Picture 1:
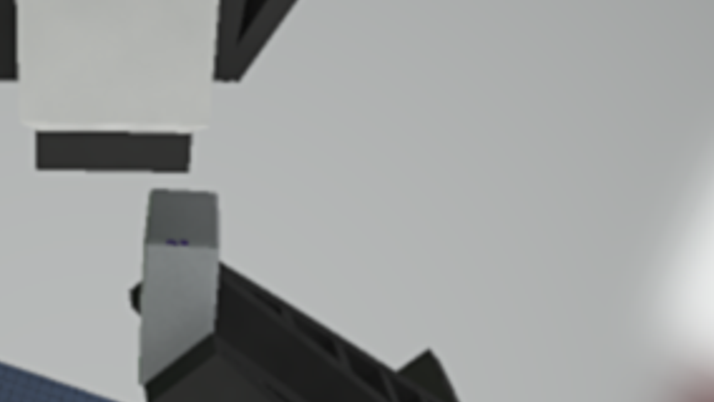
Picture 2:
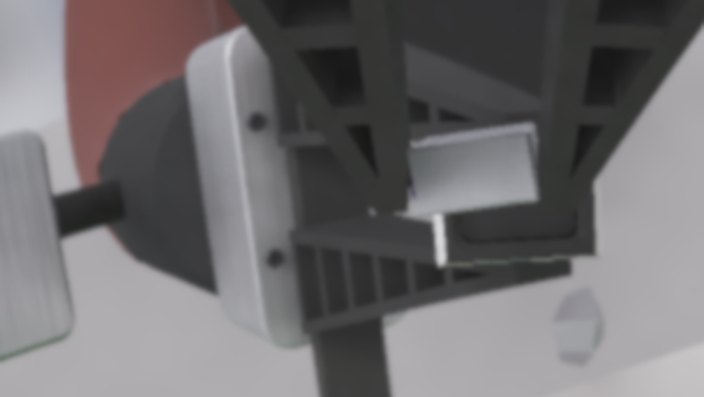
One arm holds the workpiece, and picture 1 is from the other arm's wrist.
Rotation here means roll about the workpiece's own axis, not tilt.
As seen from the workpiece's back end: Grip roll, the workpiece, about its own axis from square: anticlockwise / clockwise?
anticlockwise
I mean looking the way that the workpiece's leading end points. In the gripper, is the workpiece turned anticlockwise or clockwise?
anticlockwise
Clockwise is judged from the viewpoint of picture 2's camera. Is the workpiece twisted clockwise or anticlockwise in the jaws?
anticlockwise
